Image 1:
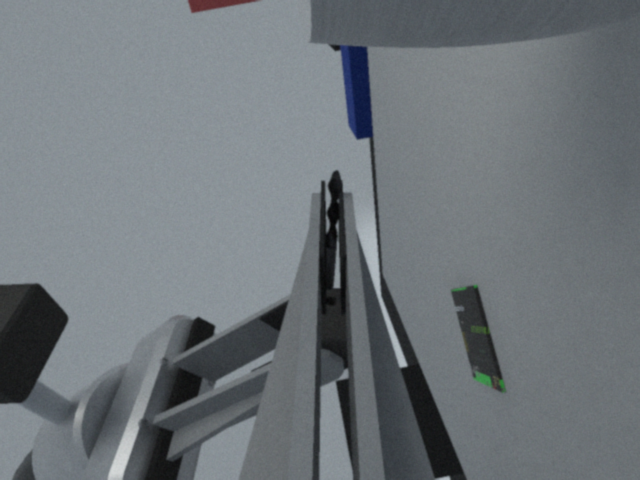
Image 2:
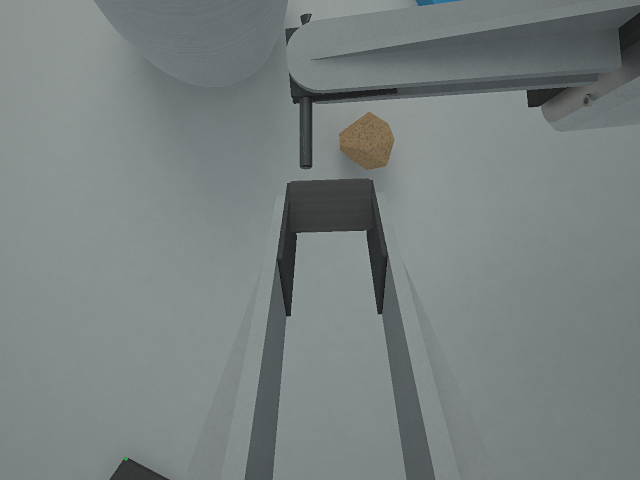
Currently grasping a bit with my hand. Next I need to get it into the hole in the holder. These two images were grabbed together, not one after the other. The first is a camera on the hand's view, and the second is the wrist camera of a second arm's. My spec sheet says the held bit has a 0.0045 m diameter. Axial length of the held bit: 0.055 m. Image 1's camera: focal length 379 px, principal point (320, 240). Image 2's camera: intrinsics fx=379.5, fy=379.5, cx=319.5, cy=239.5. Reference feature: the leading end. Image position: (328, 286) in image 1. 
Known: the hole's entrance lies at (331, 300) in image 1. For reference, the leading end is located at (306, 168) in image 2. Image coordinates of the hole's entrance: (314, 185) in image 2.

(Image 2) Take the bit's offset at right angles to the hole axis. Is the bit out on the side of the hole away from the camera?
No
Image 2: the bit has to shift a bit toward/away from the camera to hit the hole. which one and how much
away, 0.8 mm
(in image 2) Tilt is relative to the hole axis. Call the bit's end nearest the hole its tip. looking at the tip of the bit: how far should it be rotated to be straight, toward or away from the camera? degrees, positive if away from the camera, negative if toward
+3°
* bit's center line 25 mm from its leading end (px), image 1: (331, 242)
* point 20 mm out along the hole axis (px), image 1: (330, 268)
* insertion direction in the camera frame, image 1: [0.03, 0.73, 0.68]
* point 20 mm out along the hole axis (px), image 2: (313, 128)
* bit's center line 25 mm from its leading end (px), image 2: (305, 97)
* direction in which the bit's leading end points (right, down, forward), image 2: [0.00, 1.00, -0.07]
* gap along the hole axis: 6.1 mm
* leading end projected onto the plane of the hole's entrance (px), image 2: (306, 185)
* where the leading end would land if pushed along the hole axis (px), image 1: (328, 295)
